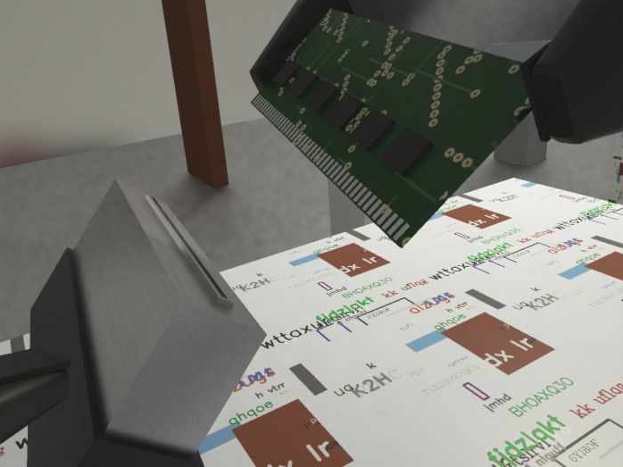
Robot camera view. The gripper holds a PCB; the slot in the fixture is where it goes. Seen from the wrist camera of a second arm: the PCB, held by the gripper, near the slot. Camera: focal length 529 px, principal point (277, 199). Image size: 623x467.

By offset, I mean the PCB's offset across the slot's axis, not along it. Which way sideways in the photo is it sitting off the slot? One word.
right

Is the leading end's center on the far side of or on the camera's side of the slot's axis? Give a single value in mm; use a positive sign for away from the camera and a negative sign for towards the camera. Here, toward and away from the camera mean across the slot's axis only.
-39.8

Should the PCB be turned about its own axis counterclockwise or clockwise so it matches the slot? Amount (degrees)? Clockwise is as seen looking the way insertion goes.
clockwise, 2°

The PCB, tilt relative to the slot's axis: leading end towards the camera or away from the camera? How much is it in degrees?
away, 6°

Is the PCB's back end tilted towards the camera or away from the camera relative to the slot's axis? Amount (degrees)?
towards, 6°

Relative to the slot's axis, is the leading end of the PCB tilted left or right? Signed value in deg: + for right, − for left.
-10

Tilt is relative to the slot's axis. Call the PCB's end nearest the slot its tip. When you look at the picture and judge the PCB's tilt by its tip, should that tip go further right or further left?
The tip should go further right.

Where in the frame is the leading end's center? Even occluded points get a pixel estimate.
(303, 154)

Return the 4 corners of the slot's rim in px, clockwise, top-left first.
(151, 197), (155, 199), (225, 295), (219, 293)

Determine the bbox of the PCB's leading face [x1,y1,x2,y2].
[252, 104, 394, 242]

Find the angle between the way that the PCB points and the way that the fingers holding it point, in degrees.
26°

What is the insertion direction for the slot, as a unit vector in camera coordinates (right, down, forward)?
[-0.51, 0.86, 0.03]

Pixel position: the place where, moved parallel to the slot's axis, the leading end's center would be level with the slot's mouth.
(220, 292)

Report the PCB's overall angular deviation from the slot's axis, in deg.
12°
